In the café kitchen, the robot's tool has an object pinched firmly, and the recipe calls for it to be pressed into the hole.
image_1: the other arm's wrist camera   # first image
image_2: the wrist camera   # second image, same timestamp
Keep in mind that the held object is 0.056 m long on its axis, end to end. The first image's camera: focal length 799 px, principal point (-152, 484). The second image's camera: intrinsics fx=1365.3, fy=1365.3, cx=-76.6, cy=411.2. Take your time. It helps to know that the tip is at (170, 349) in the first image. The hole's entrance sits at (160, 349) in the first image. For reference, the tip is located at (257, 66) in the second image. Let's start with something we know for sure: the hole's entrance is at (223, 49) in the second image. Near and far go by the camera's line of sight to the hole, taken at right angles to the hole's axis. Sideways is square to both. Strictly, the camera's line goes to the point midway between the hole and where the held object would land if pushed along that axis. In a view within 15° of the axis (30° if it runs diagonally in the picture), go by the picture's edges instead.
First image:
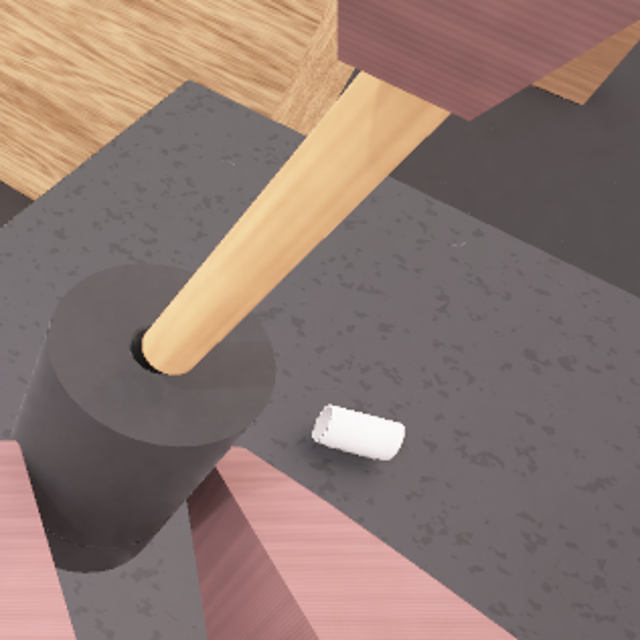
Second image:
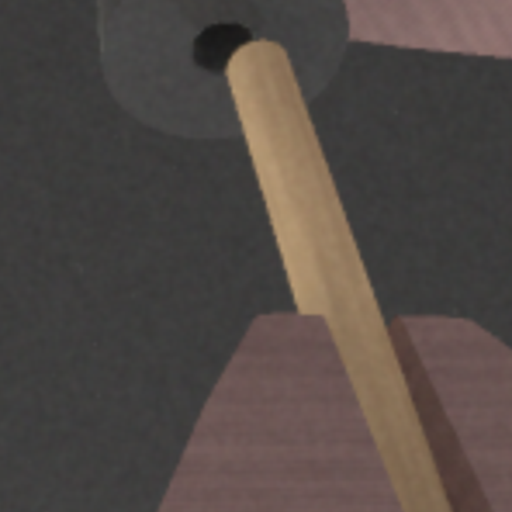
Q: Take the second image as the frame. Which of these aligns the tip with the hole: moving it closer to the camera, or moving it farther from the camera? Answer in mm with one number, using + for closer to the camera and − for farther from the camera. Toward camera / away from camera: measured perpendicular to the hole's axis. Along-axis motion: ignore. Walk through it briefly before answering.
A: The second image: tip at (257, 66), hole at (223, 49)
The first image: tip at (170, 349), hole at (160, 349)
Let g be the gap along the axis, d the offset away from the second image's camera, and s the offset to the right in the second image
s ≈ 2.3 mm
In the second image it looks 1.8 mm out along the axis: 0.65 g + 0.76 d - 0.01 s = 1.8
In the first image it looks 0.6 mm across the axis (right is positive): -0.99 d + 0.16 s = 0.6
Solving: g = 3.1 mm, d = -0.2 mm
So: -0.2
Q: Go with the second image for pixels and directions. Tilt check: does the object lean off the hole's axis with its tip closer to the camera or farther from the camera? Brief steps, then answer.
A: If it were straight, the object would be seen about 42° from end-on
It's seen about 35° from end-on
Its tail end leans 42 - 35 = 7° closer to the camera, so its tip points farther from the camera
So: farther
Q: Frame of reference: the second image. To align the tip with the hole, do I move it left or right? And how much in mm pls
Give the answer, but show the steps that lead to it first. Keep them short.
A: Tip at (257, 66), hole at (223, 49)
Gap along the axis ≈ 3.0 mm
Pushed straight in, it lands at (253, 40)
Its miss has a component of 31.1 px right
Scale that way ≈ 13.53 px/mm
Offset = 31.1 / 13.53 = 2.3 mm
So: 2.3 mm left
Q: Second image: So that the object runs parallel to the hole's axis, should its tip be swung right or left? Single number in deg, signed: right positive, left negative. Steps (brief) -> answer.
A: Tip at (257, 66)
30 mm back along its center line: (349, 344)
If it were straight, that would be at (307, 388)
The difference has a component of 46.9 px right
At about 17.06 px/mm, that's 46.9 / 17.06 = 2.7 mm
Its tail end leans asin(2.7 / 30) = 5° that way, so its tip points left
So: 5
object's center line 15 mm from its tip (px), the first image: (278, 230)
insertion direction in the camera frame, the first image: [0.01, 0.45, 0.89]
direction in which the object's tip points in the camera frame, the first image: [-0.06, 0.33, 0.94]
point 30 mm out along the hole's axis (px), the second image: (264, 358)
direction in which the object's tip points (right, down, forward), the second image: [-0.02, -0.73, 0.69]
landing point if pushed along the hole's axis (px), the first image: (157, 371)
